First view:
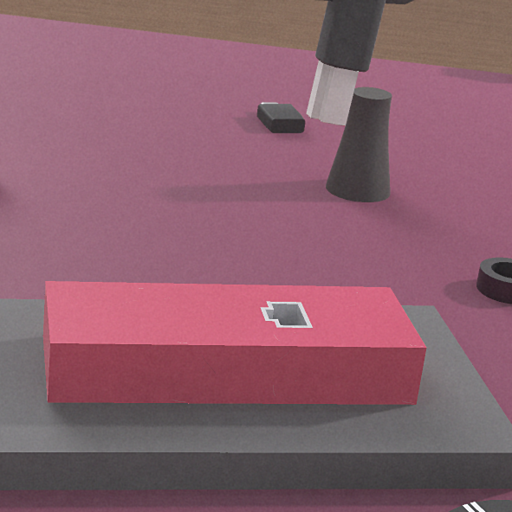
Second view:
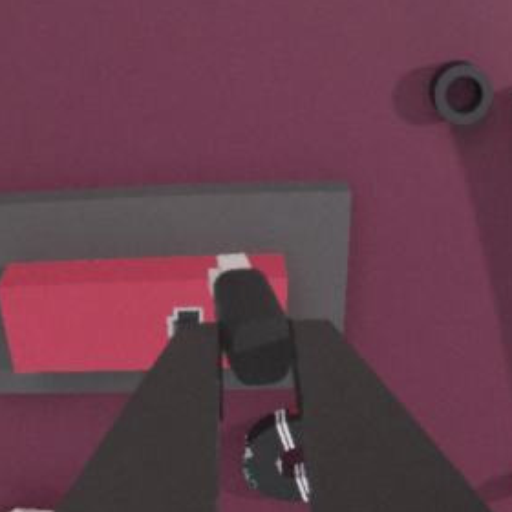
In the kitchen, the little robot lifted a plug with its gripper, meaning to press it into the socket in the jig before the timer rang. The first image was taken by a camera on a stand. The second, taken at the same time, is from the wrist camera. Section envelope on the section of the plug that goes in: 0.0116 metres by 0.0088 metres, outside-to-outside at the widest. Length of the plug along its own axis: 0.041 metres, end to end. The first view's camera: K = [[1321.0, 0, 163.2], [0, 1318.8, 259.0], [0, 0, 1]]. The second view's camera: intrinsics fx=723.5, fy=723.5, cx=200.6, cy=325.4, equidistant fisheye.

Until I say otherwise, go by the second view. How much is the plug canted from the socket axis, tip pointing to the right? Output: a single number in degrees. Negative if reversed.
-7.3

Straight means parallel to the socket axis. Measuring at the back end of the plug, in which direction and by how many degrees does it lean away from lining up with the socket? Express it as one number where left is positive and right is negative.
-7.3°

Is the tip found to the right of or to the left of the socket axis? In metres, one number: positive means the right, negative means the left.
0.0112

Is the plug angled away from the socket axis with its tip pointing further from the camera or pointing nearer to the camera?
Further

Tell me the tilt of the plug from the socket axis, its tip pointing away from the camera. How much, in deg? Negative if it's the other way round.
7.4

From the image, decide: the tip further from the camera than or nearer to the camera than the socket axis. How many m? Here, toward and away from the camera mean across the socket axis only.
Nearer, 0.0394 m

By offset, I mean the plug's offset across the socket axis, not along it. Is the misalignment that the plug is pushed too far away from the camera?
No
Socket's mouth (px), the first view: x=289, y=314
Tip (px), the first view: x=327, y=119
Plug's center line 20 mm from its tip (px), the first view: x=345, y=46
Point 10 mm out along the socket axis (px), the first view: x=293, y=278
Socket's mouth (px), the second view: x=189, y=326
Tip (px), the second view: x=231, y=276
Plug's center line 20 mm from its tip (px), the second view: x=244, y=309
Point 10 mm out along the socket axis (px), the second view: x=187, y=344
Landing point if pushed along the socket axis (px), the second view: x=229, y=213
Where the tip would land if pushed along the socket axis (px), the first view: x=310, y=251

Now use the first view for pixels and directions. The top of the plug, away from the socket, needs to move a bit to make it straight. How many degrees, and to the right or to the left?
5.8° to the left
